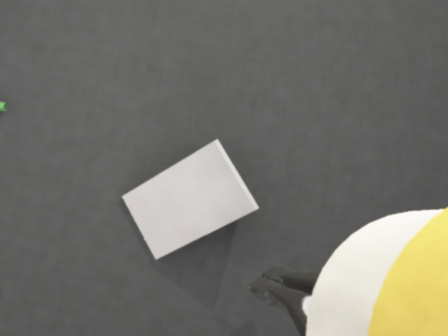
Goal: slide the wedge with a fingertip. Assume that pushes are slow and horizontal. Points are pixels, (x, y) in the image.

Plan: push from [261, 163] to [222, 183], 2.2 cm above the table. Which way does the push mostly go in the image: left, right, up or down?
left

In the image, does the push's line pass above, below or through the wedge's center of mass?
Through it

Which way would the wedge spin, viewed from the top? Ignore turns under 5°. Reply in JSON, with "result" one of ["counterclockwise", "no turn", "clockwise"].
{"result": "no turn"}
